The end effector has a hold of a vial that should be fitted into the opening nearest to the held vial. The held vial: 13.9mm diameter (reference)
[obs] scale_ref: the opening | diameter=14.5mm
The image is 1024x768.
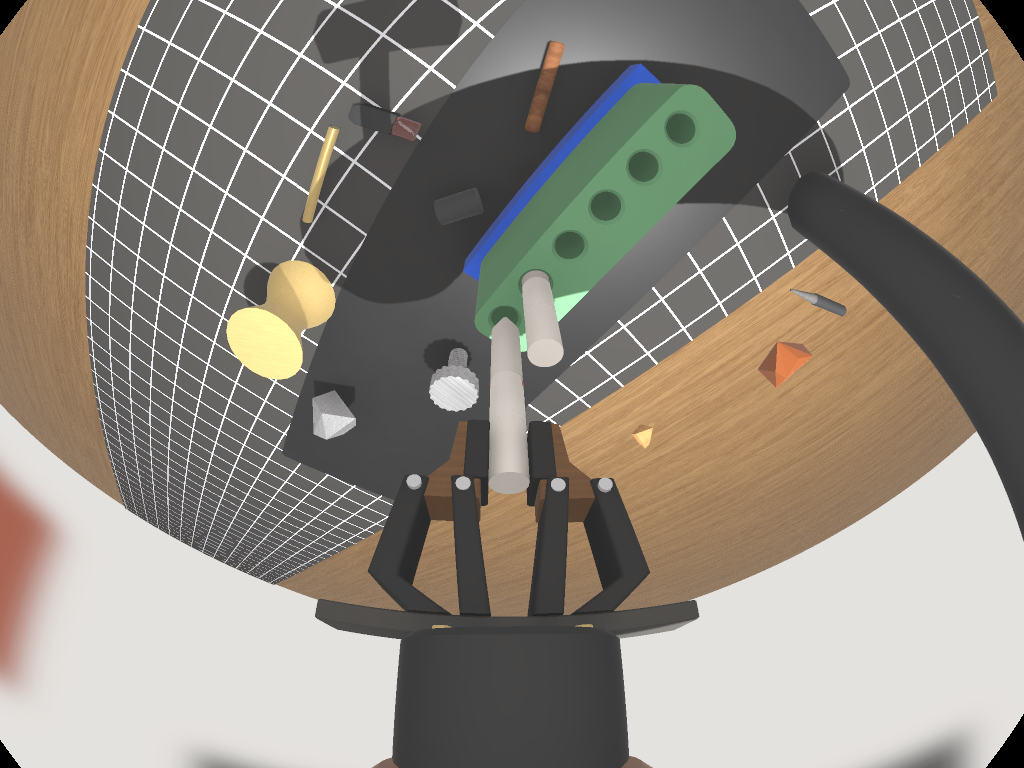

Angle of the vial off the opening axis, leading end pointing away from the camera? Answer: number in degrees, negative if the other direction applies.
0.9
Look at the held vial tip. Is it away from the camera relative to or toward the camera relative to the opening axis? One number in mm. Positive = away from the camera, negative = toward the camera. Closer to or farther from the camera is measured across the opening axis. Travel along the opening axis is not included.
0.1
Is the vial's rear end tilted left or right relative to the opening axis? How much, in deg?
right, 0.6 degrees
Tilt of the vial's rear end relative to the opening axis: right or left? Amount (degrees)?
right, 0.6 degrees
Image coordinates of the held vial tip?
(505, 319)
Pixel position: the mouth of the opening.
(504, 319)
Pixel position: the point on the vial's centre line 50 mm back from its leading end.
(506, 383)
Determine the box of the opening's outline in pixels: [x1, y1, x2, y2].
[491, 307, 518, 330]
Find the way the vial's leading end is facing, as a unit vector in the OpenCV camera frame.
[-0.01, -0.68, 0.73]
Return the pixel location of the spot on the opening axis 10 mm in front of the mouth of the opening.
(504, 330)
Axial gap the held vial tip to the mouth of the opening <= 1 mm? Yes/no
yes
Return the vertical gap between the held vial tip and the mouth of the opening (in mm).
0.2 mm
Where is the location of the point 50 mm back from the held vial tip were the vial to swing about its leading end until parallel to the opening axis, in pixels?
(505, 385)
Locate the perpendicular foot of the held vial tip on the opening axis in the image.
(504, 319)
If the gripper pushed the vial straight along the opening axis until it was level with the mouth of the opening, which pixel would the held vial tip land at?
(505, 319)
